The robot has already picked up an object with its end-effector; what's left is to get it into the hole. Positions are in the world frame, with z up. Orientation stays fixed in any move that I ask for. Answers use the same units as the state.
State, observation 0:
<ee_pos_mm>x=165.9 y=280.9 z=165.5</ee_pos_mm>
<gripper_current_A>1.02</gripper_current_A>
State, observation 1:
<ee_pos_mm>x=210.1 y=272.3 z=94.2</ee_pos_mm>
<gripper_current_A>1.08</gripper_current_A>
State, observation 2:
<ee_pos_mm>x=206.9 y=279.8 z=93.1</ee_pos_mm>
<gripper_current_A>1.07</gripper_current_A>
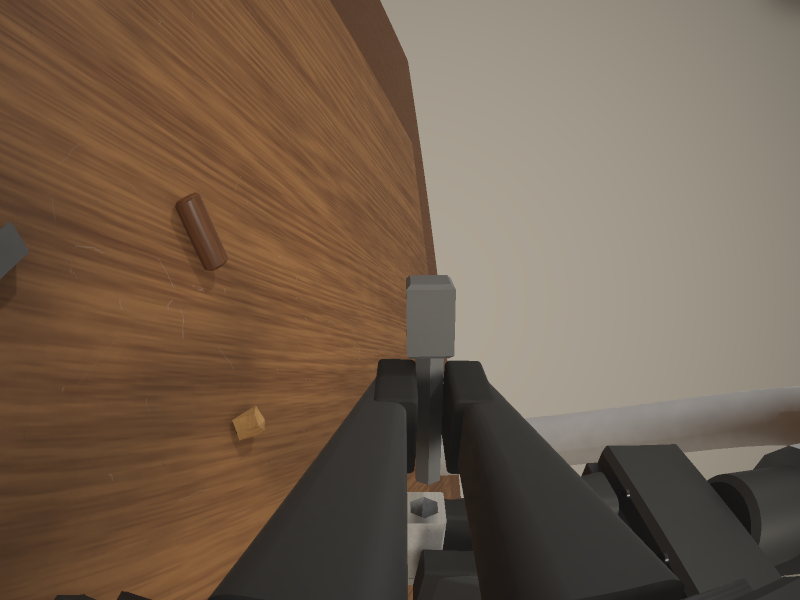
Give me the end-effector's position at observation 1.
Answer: x=210.1 y=272.3 z=94.2
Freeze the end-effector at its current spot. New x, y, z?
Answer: x=206.9 y=279.8 z=93.1
